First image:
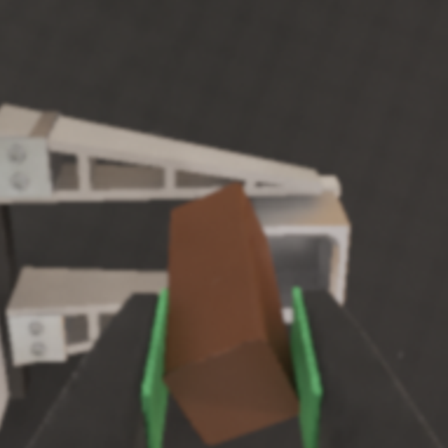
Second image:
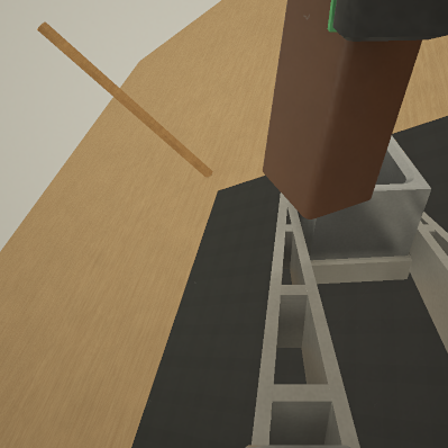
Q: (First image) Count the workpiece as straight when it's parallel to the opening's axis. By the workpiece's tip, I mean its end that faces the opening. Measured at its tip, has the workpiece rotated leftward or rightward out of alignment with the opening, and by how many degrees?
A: Leftward, 2°

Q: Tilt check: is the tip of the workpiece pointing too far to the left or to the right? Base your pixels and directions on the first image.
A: left

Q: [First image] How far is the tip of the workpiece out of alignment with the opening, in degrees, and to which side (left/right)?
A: 2 degrees, left

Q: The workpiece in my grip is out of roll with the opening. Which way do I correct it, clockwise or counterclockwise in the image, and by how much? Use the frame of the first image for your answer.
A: Clockwise, by 24°.

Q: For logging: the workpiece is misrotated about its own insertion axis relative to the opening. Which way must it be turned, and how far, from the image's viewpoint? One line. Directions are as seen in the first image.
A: clockwise 24 degrees

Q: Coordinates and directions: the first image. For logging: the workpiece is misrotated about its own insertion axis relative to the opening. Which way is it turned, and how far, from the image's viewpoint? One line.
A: counterclockwise 24 degrees

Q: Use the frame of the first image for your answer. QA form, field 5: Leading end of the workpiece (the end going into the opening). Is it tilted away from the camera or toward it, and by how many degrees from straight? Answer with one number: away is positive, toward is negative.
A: -5°

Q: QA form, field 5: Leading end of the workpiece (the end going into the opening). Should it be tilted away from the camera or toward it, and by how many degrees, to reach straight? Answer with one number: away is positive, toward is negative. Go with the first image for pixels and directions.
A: 5°

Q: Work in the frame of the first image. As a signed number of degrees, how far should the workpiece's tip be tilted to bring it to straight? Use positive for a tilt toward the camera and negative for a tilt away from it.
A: -5°

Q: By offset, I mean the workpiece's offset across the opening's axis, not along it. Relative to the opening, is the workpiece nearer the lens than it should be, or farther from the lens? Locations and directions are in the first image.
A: Nearer

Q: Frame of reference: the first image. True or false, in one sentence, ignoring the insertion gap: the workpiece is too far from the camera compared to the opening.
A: False, it is not too far from the camera.

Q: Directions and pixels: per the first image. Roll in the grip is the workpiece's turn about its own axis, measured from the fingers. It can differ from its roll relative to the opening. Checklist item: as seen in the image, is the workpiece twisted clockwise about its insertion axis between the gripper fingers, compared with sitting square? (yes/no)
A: No

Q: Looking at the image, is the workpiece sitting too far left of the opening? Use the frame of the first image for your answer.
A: Yes

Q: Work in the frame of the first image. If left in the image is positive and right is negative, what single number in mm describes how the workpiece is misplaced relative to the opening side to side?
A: +18.8 mm

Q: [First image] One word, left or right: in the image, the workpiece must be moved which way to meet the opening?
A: right
